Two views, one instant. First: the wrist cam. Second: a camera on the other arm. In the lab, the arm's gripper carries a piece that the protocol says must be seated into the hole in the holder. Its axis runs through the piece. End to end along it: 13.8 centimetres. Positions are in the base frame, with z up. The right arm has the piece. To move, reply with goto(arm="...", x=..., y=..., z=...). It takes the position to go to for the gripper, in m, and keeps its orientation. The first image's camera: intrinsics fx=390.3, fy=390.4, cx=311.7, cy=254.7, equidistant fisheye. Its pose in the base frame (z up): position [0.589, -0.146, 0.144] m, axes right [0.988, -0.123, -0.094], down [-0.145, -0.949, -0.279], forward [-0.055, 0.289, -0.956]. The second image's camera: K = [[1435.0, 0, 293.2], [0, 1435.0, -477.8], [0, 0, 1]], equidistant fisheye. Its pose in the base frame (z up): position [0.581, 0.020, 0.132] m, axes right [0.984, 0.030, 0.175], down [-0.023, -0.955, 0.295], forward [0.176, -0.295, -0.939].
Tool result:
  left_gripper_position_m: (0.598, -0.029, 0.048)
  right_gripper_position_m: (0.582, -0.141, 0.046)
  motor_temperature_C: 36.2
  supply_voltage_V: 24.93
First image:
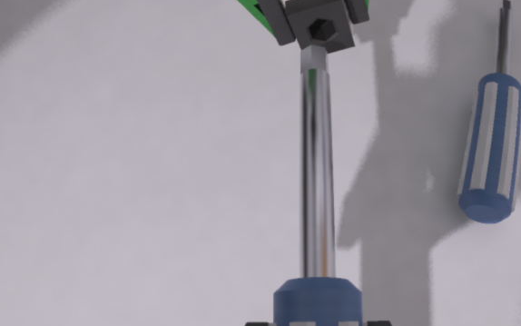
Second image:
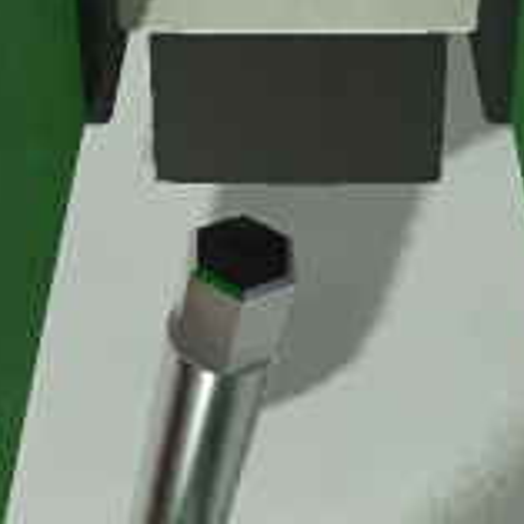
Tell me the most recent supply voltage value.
24.93 V

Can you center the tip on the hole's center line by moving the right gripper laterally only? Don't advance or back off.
goto(arm="right", x=0.586, y=-0.141, z=0.046)
